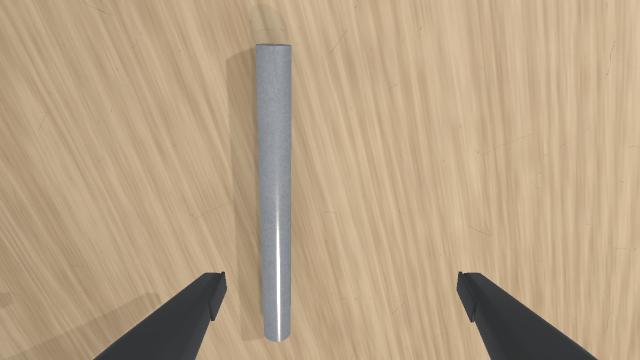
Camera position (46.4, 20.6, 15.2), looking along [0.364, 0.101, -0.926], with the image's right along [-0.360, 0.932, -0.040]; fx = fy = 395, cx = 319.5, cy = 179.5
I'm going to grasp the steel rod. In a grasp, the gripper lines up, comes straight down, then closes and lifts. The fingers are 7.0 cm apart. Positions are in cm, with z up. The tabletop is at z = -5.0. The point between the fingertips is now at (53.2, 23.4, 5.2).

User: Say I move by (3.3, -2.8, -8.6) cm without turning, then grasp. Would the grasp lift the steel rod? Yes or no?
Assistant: No
